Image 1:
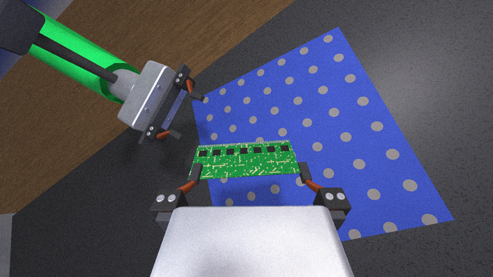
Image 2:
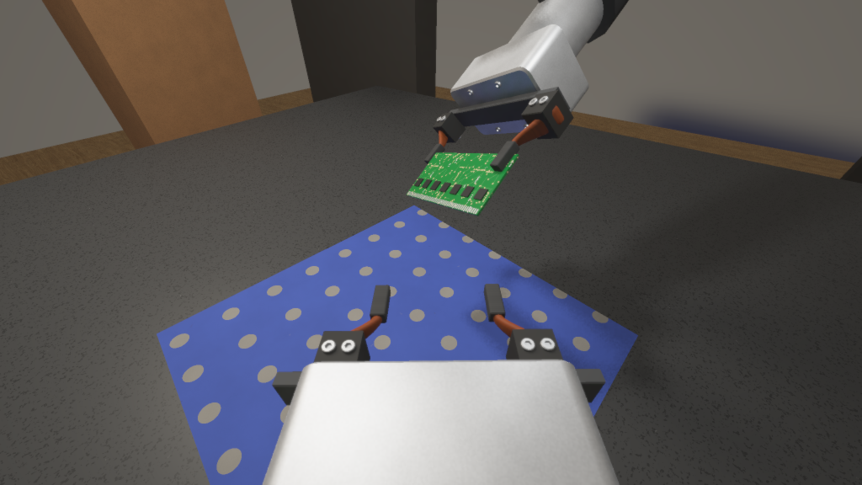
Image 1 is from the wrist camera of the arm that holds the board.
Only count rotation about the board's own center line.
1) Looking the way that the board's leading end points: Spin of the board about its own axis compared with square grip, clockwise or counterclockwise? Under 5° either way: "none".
none
